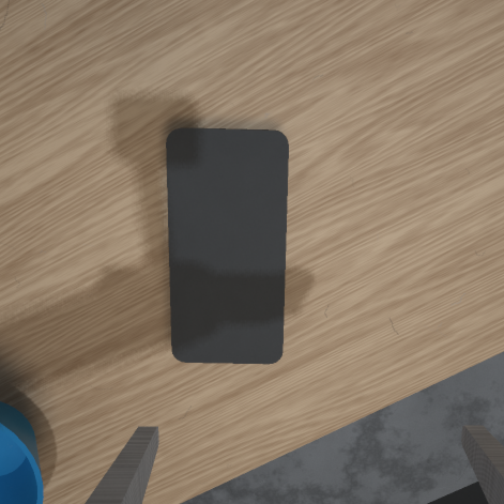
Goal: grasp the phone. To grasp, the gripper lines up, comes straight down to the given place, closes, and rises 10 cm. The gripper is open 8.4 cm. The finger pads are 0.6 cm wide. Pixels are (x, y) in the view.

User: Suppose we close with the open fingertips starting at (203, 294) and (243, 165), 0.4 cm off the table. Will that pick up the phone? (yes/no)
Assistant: no
